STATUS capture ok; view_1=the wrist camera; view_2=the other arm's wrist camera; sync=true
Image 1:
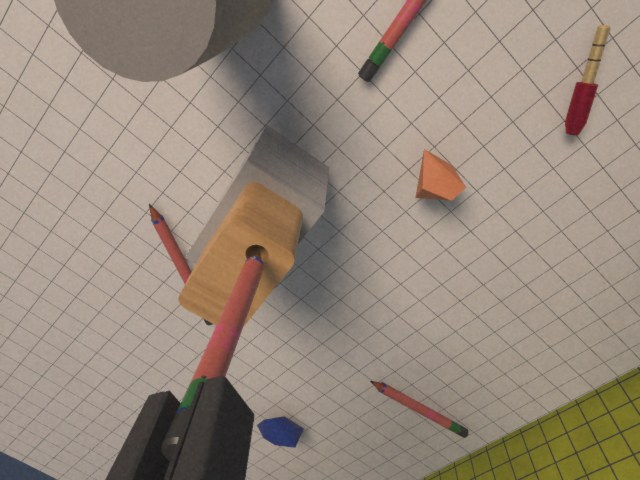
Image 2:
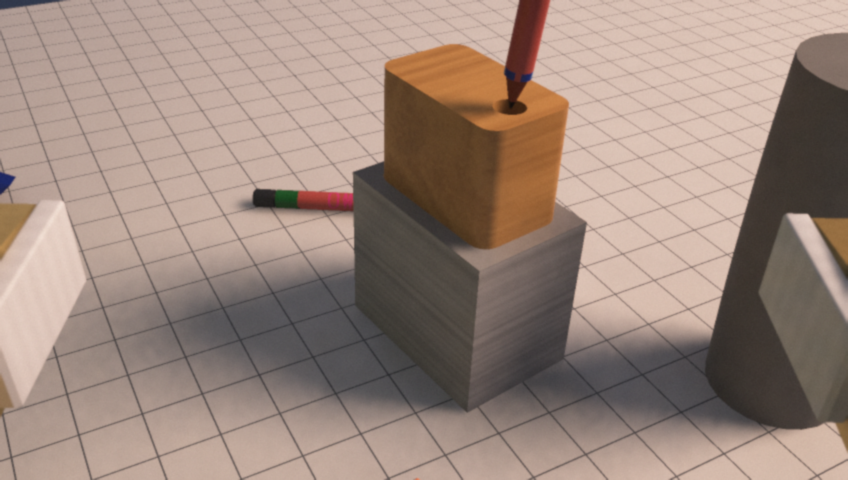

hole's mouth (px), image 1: (257, 254)
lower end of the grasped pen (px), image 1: (259, 254)
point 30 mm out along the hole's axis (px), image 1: (243, 294)
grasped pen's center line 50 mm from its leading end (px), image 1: (234, 315)
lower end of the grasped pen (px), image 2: (510, 108)
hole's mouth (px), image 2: (510, 107)
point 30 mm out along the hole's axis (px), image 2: (519, 13)
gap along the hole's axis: 0.2 mm
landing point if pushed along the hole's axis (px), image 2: (510, 108)
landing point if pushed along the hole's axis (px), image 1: (259, 254)
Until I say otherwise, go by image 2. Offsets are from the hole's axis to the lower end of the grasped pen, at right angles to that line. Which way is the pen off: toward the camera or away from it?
Toward the camera, 1.1 mm.
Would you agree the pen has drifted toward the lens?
Yes
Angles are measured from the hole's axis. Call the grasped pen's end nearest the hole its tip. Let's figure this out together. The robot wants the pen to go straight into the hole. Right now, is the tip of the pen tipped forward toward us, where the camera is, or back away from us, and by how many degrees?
Back away from us, 2 degrees.
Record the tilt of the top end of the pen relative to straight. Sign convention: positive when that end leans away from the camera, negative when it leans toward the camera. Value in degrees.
-2°
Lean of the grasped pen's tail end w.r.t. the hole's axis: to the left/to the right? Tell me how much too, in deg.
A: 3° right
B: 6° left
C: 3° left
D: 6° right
D
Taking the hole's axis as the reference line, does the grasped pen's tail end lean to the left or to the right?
right
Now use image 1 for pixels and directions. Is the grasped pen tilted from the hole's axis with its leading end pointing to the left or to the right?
right
